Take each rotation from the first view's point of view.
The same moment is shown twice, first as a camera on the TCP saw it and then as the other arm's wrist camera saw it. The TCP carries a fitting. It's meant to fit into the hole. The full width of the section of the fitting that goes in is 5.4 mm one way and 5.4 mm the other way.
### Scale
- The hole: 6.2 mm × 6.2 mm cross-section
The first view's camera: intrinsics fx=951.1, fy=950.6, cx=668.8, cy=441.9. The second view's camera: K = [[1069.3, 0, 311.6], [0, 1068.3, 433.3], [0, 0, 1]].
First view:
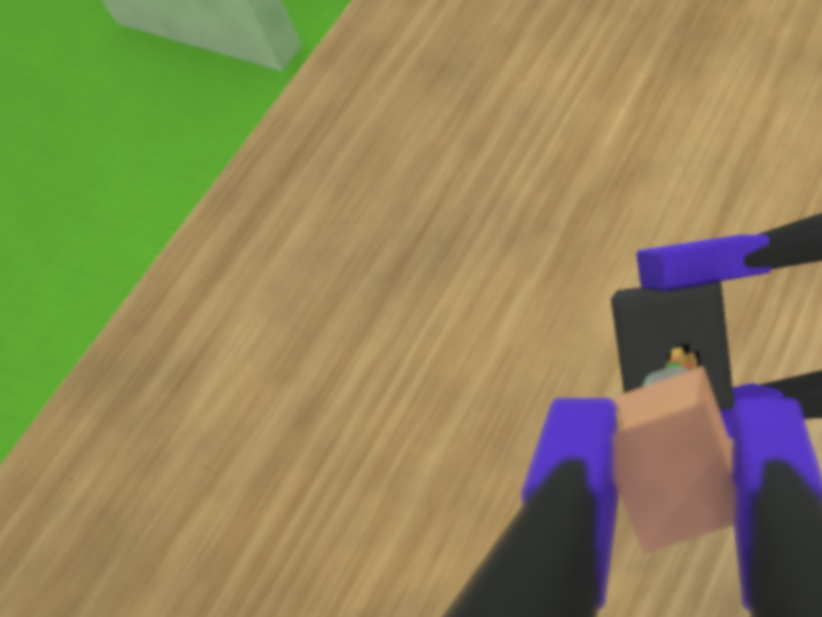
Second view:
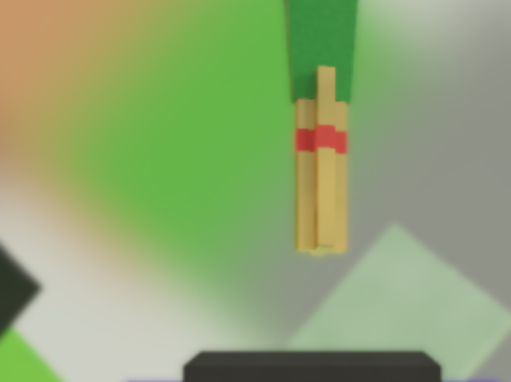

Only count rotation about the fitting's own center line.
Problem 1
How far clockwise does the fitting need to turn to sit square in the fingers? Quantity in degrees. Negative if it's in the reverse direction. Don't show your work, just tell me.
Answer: 20.0
